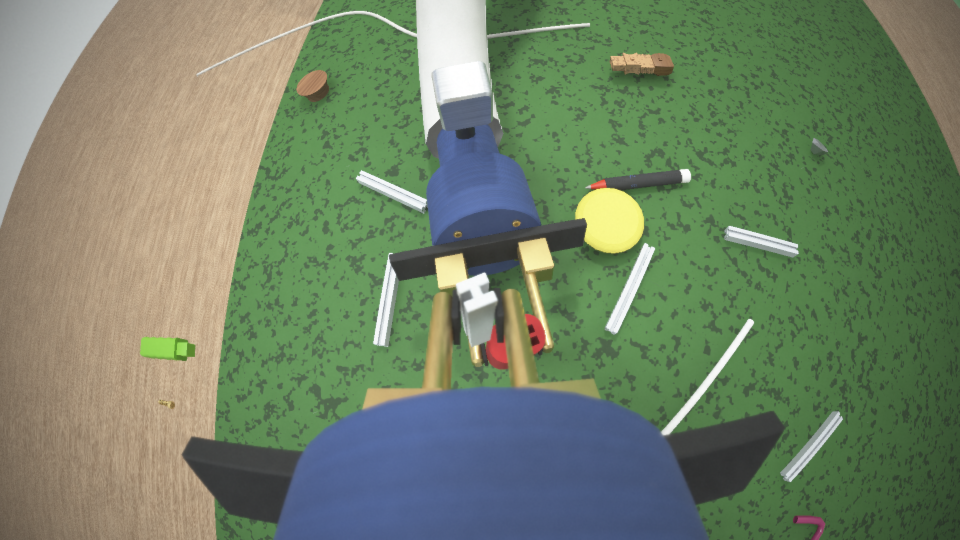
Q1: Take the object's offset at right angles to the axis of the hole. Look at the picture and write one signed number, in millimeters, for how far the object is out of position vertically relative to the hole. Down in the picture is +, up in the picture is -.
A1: -1.0 mm
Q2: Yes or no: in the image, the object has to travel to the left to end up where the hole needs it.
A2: No
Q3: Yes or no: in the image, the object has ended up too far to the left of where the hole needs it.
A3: Yes
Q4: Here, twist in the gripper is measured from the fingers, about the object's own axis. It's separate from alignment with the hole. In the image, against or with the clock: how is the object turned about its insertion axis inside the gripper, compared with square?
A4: against the clock
